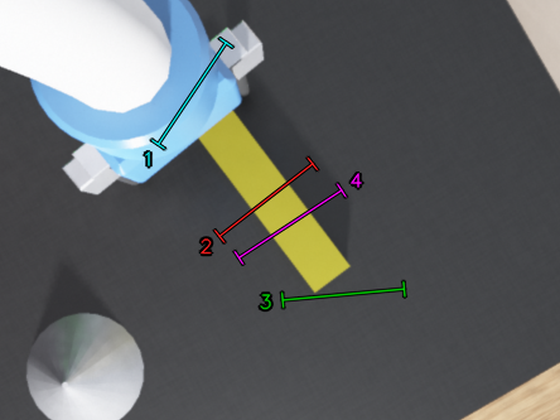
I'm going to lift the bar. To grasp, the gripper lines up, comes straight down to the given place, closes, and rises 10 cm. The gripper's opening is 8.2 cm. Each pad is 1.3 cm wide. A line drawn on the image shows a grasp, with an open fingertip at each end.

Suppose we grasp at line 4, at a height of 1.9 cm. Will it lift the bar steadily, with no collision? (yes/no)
yes
